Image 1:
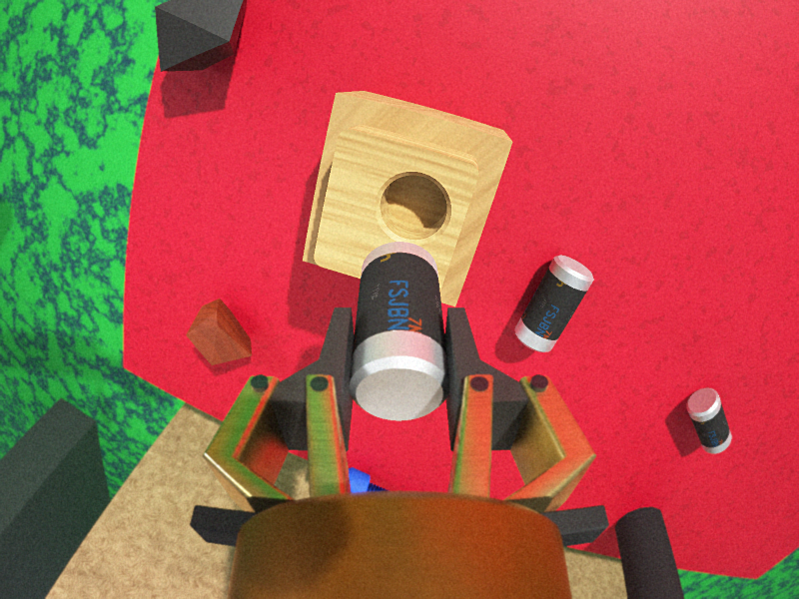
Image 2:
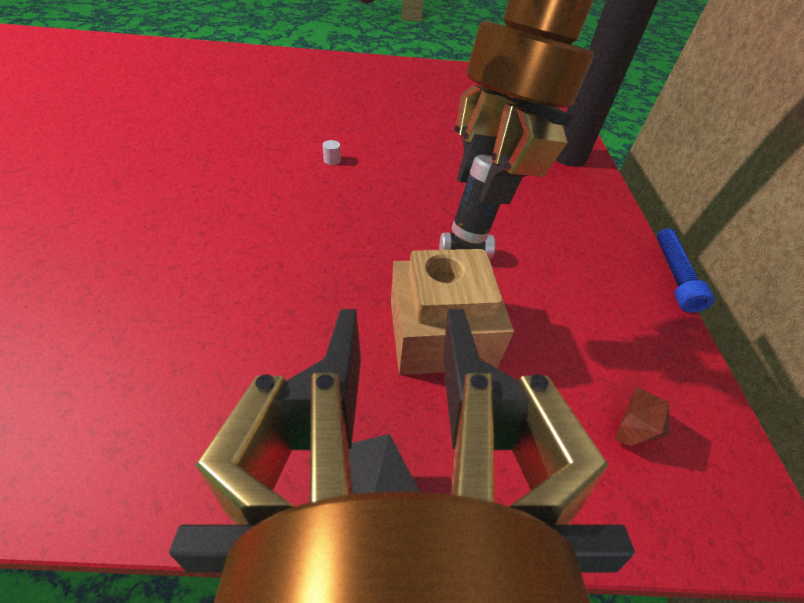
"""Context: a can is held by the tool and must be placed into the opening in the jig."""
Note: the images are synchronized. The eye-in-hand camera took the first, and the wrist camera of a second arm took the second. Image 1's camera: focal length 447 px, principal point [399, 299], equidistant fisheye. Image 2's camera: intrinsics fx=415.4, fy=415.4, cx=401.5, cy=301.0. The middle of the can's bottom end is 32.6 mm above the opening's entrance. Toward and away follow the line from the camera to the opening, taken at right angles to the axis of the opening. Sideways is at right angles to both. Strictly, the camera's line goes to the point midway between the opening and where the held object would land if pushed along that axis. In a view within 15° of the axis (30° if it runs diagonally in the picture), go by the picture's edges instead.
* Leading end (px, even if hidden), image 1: [399, 270]
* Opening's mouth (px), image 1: [412, 209]
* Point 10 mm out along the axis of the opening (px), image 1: [409, 216]
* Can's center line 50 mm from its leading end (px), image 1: [399, 374]
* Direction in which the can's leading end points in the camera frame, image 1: [0.00, -0.64, 0.76]
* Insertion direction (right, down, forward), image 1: [0.15, -0.45, 0.88]
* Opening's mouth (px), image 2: [445, 268]
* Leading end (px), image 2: [468, 235]
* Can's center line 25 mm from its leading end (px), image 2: [479, 205]
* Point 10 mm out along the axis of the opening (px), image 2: [446, 259]
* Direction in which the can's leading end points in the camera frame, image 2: [-0.22, 0.78, 0.59]
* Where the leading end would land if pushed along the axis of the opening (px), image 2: [461, 265]
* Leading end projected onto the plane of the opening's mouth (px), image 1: [410, 241]
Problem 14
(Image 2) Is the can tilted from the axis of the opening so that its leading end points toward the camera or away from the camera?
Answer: Toward
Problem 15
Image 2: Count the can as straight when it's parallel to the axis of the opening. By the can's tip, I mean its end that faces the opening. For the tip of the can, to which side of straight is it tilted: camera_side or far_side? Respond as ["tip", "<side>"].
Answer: ["tip", "camera_side"]
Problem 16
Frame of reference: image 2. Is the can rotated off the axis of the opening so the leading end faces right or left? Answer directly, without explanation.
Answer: Left
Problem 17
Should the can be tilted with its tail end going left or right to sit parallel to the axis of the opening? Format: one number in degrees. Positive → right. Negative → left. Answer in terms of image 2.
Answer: -6
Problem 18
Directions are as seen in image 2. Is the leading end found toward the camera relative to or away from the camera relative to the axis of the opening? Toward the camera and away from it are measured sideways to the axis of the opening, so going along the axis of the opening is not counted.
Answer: Away
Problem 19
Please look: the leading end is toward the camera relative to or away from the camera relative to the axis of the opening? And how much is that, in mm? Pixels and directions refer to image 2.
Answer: Away, 7.4 mm
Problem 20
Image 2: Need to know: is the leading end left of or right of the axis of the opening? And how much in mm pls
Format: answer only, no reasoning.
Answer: Right, 12.4 mm
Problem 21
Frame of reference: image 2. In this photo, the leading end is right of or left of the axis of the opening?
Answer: Right
